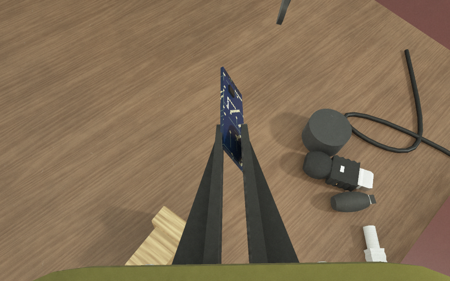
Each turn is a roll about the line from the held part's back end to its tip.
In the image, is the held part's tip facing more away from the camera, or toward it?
Away
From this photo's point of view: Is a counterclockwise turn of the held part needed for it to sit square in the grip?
No
